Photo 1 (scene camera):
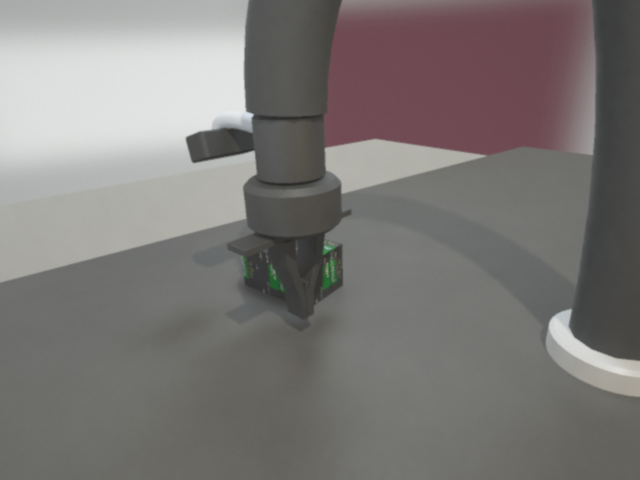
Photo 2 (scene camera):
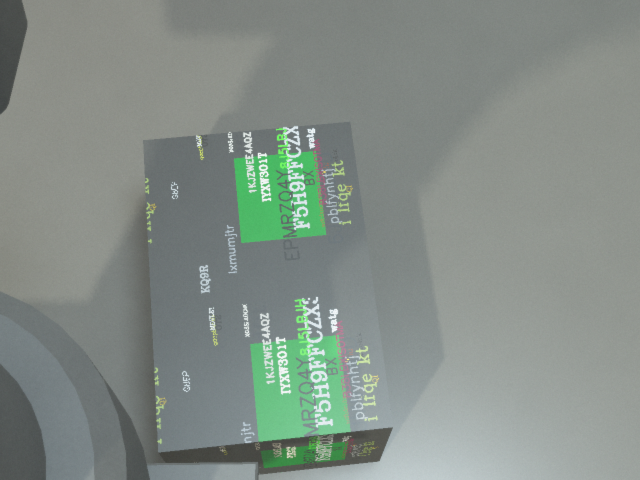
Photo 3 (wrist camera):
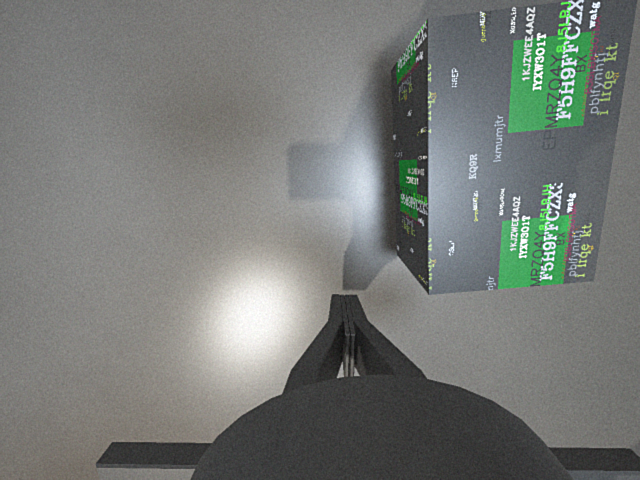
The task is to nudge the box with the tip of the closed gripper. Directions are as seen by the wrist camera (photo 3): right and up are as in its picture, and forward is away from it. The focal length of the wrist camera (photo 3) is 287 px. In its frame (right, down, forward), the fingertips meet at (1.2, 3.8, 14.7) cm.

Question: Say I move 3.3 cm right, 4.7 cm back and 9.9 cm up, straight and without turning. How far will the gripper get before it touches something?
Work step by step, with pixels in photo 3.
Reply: Path of the gripper's tip: (343, 313) to (449, 64)
Height above the table: 2.2 cm to 4.2 cm
After 5.9 cm, a finger hits the box at (429, 187).
Answer: About 5.9 cm

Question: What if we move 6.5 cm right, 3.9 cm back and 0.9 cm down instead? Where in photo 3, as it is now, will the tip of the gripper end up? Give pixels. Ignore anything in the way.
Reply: (525, 363)

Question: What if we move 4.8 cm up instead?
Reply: (343, 219)
